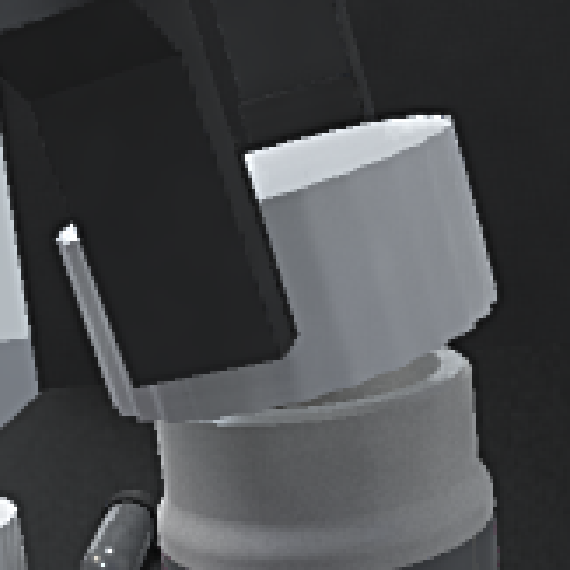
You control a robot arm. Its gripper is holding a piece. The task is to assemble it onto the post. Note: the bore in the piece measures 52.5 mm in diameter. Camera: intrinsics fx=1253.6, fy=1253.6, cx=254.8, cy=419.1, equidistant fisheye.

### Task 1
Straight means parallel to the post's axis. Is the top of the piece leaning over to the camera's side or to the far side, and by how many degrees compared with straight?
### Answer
To the camera's side, 3.6 degrees.
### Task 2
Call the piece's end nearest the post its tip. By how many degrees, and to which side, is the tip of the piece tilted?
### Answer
9.9° to the right
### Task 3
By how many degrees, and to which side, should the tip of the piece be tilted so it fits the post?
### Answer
9.9° to the left
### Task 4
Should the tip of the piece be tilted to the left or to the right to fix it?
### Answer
The tip should be tilted to the left.
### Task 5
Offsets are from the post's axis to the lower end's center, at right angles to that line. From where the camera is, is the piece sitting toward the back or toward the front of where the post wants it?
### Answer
front
